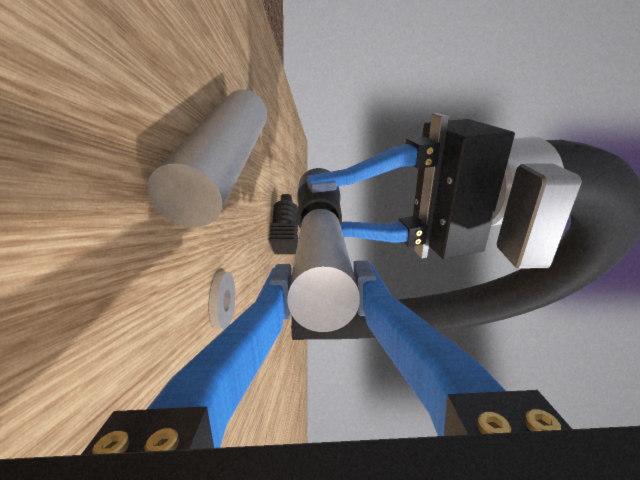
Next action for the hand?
Swing the gripped peg's rear end 14° away from the camera, pivoting on its leading end. Then slide it straight in.

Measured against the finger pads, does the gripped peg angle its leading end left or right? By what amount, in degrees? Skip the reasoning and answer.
0°

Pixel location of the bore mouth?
(319, 219)

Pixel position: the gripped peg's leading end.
(320, 228)

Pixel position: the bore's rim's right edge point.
(339, 218)

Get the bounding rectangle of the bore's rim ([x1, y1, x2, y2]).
[300, 201, 338, 236]

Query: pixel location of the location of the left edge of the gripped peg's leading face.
(301, 228)

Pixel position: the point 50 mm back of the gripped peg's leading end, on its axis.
(321, 252)

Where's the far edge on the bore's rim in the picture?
(320, 236)

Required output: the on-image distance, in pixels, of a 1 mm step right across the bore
1.4

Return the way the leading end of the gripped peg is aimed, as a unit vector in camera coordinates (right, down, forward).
[-0.03, -0.29, 0.96]

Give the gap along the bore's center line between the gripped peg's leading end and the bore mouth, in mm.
12.1 mm

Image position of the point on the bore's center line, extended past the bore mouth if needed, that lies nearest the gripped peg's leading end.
(319, 227)

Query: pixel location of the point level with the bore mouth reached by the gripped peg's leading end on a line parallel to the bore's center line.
(320, 219)

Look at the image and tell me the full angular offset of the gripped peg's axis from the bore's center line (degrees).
14°
